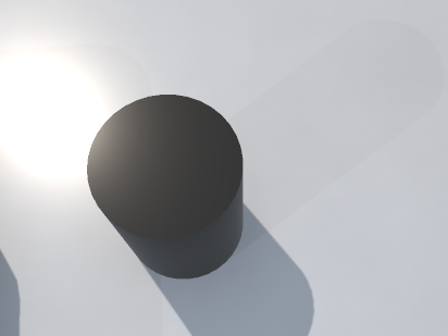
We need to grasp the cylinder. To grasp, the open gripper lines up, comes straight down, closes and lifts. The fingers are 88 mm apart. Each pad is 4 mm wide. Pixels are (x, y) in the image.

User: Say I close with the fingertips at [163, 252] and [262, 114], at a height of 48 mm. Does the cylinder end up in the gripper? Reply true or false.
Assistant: false
